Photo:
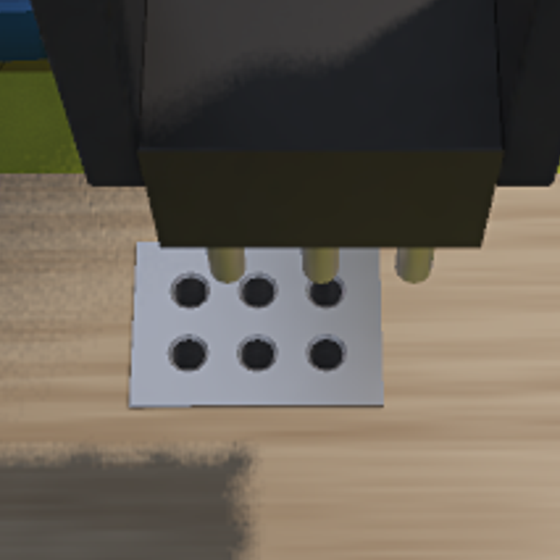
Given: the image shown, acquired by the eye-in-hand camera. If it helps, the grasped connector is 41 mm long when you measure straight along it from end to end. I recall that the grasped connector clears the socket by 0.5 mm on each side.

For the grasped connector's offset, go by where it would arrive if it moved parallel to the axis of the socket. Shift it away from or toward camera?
Away
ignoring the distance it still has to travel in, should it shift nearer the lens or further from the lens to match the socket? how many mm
further from the lens, 14 mm
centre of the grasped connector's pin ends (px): (320, 225)
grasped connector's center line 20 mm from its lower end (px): (320, 147)
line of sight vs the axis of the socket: 24.3°
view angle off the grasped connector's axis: 27.3°
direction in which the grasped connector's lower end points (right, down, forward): [0.00, 0.36, 0.93]
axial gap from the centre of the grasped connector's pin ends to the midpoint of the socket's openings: 62 mm
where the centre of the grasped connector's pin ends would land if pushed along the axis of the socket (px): (316, 395)
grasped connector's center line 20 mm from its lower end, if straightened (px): (322, 144)
